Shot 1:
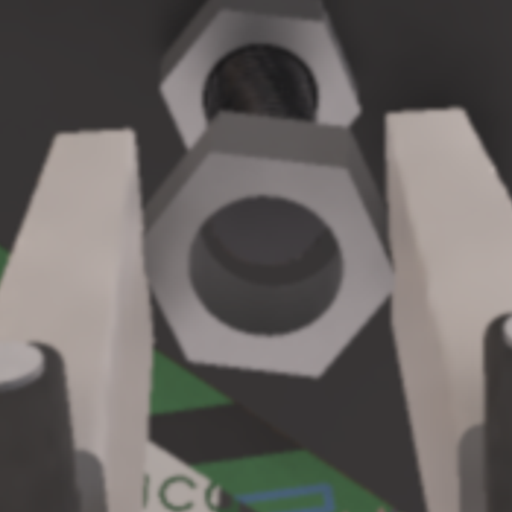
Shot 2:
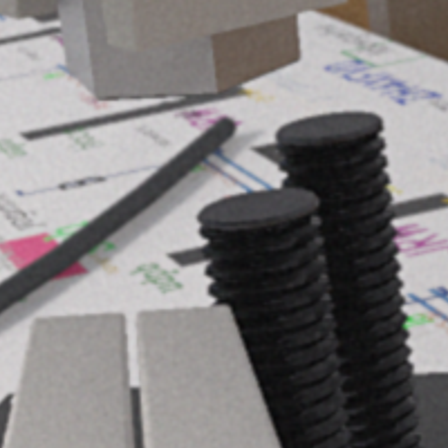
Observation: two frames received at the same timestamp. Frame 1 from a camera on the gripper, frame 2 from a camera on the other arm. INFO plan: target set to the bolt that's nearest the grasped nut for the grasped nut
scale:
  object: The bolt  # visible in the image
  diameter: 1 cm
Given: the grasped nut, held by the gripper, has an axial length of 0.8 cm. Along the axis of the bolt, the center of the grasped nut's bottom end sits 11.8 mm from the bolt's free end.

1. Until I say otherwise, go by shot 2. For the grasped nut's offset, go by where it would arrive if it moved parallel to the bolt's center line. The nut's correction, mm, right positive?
4.1 mm

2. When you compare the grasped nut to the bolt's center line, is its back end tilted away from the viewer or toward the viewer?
toward

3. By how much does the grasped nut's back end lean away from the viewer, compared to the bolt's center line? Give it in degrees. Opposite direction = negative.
-4

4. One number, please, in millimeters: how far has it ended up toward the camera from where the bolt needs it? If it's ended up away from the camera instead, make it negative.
+1.6 mm

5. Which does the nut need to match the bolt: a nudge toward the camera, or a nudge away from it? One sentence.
It needs a nudge away from the camera.
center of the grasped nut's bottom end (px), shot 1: (272, 219)
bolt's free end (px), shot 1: (268, 212)
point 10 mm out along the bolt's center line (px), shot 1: (271, 264)
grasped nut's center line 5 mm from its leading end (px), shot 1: (268, 246)
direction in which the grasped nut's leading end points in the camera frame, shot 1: [0.06, -0.42, 0.91]
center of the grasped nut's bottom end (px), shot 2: (182, 67)
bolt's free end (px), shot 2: (256, 204)
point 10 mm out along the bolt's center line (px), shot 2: (238, 78)
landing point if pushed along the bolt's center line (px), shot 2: (205, 217)
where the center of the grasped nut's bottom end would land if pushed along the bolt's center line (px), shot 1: (268, 161)

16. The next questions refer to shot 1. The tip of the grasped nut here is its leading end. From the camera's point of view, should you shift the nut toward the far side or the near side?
The far side
